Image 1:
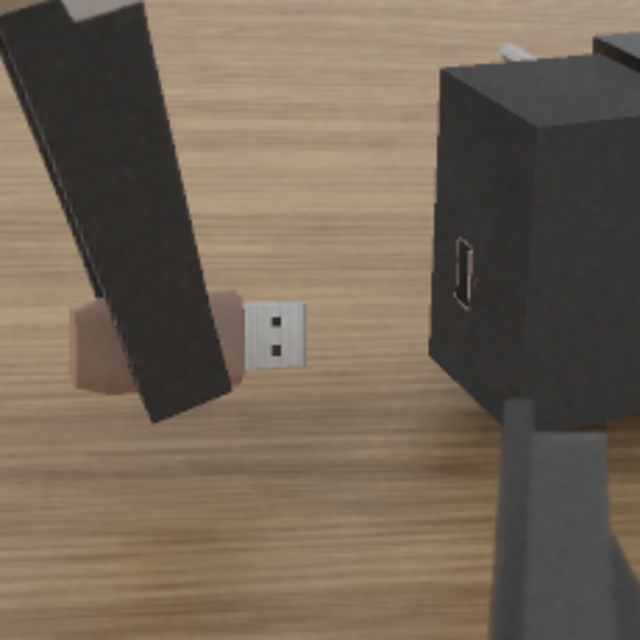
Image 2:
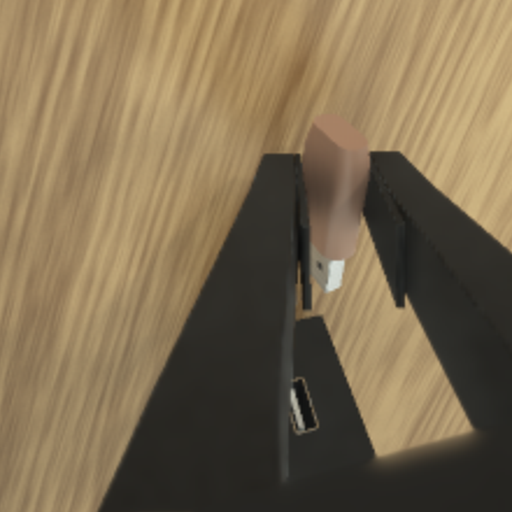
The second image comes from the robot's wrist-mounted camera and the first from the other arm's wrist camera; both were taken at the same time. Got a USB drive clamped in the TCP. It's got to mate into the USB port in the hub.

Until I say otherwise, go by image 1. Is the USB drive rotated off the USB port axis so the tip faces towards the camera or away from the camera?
towards

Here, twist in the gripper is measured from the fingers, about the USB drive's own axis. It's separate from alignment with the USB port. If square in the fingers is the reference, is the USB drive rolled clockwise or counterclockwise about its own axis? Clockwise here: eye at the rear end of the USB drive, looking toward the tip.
counterclockwise

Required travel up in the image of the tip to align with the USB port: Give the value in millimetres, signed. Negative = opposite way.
+5.8

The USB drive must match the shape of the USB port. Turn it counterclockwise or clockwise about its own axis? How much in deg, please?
17 deg clockwise

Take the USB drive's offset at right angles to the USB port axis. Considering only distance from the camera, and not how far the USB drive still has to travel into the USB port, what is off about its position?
It is too far from the camera

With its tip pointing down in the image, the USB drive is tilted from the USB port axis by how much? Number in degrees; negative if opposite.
+6

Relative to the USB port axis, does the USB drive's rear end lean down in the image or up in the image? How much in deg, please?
6 deg up
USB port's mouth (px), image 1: [463, 273]
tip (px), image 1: [302, 332]
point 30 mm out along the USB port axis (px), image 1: [314, 298]
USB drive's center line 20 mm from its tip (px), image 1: [194, 339]
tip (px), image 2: [318, 272]
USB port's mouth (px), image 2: [299, 404]
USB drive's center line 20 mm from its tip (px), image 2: [328, 207]
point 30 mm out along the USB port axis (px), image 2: [298, 310]
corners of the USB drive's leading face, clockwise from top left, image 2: [297, 258], [312, 252], [340, 286], [325, 294]
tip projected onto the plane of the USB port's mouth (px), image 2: [318, 358]
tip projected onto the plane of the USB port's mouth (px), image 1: [442, 308]

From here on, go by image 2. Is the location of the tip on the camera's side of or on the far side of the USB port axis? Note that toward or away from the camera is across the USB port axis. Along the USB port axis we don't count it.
far side

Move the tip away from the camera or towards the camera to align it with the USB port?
towards
